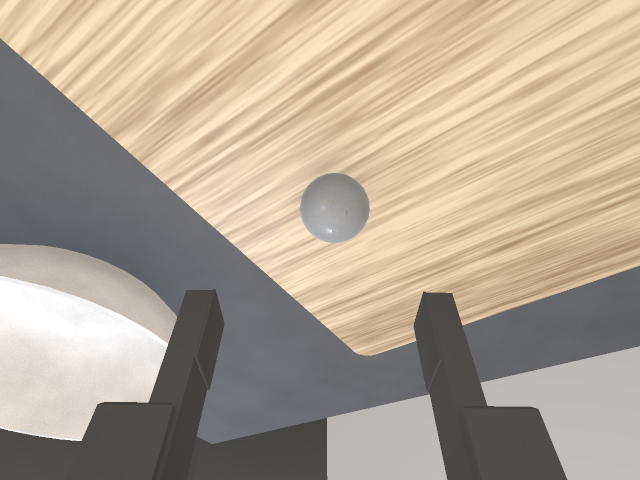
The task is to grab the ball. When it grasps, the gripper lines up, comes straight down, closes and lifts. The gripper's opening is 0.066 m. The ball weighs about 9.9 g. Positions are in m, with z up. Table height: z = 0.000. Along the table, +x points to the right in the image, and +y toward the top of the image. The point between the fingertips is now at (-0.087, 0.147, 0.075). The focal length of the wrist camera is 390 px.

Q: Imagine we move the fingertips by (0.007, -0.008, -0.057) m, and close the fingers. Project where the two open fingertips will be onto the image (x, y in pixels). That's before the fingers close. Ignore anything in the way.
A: (262, 218) and (407, 220)

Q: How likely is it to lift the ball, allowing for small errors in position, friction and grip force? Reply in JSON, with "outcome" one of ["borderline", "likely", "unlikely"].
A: {"outcome": "borderline"}
